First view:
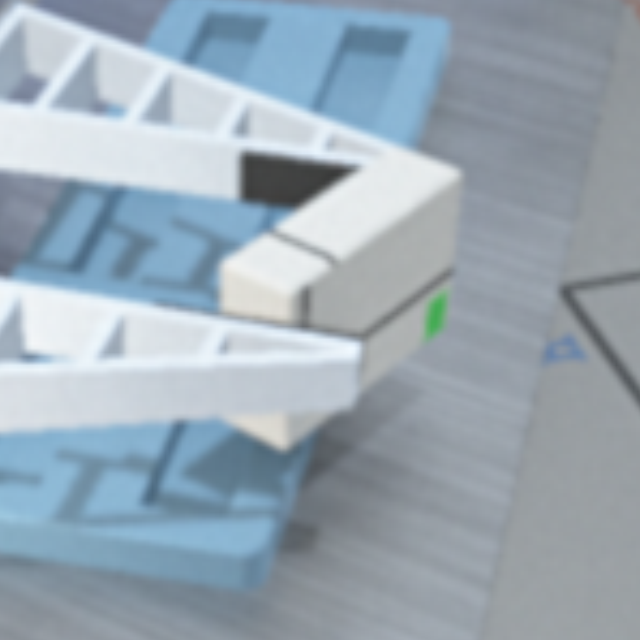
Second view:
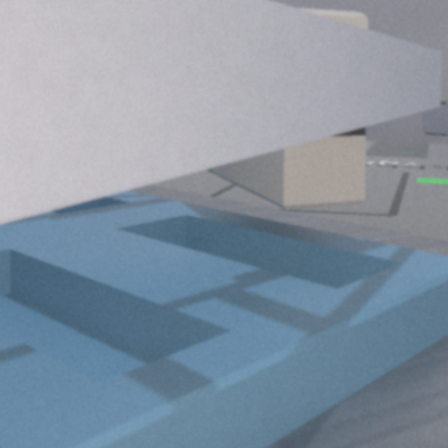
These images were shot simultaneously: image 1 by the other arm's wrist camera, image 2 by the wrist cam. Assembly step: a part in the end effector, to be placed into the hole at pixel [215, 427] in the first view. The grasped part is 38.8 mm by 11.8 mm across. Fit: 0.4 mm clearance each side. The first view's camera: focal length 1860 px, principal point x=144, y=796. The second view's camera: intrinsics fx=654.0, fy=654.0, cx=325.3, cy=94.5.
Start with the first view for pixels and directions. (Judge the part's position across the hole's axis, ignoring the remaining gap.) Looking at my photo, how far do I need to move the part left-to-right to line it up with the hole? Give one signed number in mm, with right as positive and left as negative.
-17.3 mm
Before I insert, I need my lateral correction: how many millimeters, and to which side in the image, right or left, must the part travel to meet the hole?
17.3 mm, left
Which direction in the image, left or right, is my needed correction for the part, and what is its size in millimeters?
Left, 17.3 mm
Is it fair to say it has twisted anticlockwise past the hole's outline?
No
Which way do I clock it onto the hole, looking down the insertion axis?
Counterclockwise
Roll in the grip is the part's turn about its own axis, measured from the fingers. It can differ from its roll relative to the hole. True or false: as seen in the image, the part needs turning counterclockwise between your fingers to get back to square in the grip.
True
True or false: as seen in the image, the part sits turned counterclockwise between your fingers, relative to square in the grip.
False
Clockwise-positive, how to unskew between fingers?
-22.6°
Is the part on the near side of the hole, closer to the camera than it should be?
No
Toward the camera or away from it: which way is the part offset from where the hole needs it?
Away
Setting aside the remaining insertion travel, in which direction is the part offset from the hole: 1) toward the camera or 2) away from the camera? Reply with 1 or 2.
2
